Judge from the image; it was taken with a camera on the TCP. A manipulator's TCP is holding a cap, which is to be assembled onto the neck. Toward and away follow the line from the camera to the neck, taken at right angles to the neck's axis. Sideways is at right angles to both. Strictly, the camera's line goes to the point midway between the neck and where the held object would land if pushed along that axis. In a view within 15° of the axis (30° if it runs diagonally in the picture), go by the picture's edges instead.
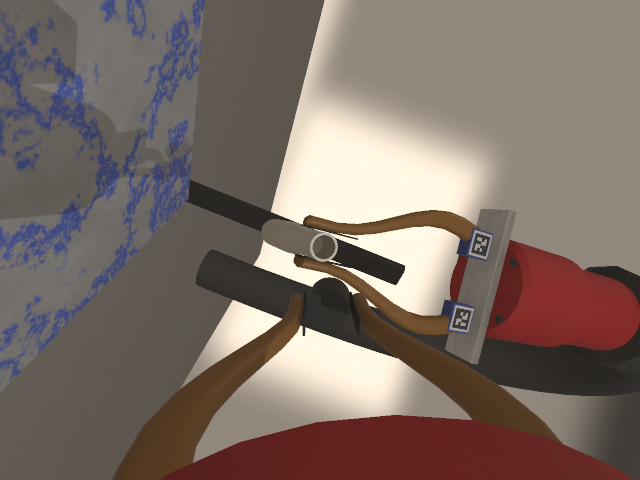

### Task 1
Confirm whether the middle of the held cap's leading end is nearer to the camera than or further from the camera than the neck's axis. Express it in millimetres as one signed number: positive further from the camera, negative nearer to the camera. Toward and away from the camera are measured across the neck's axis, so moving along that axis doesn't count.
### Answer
9.1

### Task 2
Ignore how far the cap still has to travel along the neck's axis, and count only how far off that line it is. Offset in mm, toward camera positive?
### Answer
-9.1 mm

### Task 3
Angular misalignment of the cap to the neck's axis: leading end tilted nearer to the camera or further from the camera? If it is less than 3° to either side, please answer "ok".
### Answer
further

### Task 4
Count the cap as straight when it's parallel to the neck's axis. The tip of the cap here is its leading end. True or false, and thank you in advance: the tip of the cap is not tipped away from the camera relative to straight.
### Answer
False

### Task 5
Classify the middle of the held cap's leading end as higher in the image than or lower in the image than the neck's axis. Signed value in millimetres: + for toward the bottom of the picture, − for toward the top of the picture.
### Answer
17.2

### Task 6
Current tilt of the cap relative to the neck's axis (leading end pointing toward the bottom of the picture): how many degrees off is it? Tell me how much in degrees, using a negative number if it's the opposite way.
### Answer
-16

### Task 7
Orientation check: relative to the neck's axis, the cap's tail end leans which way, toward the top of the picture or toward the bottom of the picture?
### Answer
down

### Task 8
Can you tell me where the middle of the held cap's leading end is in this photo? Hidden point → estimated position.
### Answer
(329, 296)

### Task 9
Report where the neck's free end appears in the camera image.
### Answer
(324, 247)

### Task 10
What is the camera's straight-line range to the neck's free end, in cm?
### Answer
17.0 cm

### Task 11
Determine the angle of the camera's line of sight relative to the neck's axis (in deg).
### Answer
20°

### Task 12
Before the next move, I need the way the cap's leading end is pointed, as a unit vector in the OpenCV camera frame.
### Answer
[0.08, -0.20, 0.98]

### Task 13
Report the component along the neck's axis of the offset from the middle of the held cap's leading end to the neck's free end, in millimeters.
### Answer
5.6 mm

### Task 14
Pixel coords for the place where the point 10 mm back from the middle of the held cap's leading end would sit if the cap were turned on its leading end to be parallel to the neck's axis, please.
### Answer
(338, 301)

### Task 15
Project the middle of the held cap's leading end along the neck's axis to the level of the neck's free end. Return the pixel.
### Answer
(325, 293)

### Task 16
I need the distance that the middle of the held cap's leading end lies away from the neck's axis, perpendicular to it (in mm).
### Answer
19.5 mm
